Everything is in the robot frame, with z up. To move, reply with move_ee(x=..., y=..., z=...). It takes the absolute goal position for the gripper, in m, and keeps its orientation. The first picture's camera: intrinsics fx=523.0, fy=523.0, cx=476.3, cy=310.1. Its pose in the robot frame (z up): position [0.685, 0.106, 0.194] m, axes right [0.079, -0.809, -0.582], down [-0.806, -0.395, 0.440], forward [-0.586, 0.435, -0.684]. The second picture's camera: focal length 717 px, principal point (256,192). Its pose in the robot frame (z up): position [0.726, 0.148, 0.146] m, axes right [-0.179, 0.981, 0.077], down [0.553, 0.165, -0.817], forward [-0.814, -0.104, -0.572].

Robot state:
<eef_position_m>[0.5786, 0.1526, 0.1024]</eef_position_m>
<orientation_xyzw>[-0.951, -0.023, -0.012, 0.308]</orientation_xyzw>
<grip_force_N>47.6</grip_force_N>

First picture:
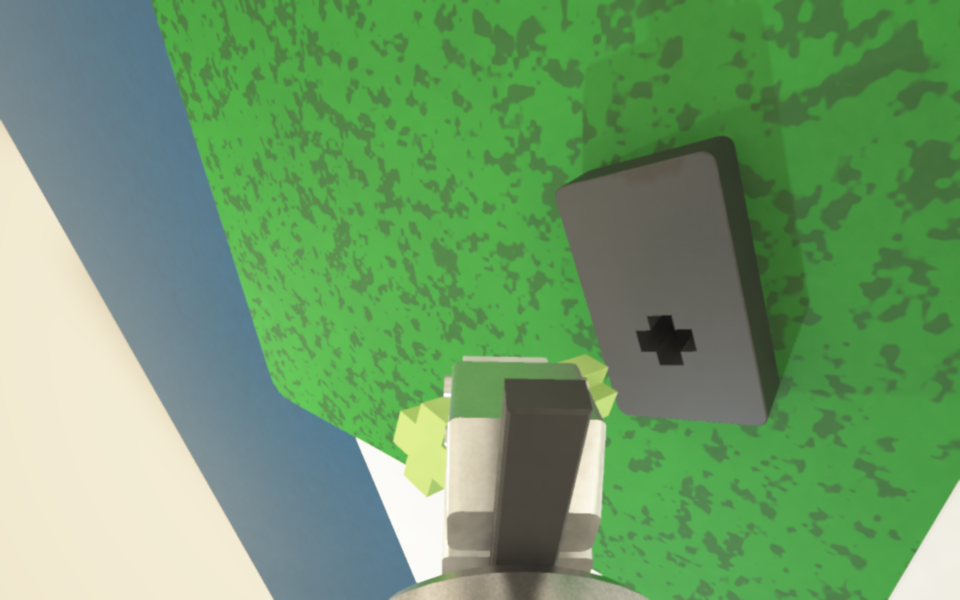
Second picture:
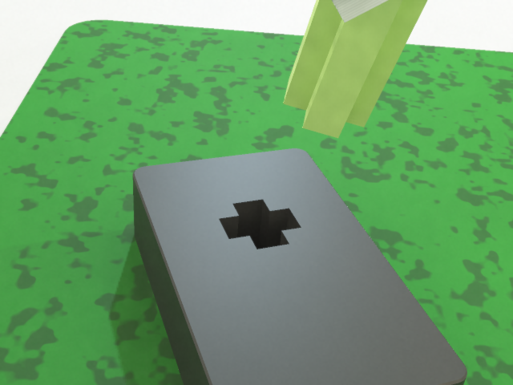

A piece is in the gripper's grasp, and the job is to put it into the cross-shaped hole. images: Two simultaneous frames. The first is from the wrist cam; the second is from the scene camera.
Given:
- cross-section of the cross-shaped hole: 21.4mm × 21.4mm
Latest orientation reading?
[-0.951, -0.023, -0.012, 0.308]
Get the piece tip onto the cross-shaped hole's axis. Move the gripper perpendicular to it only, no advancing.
move_ee(x=0.5826, y=0.1394, z=0.1024)
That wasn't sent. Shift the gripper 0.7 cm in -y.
move_ee(x=0.5786, y=0.1456, z=0.1024)
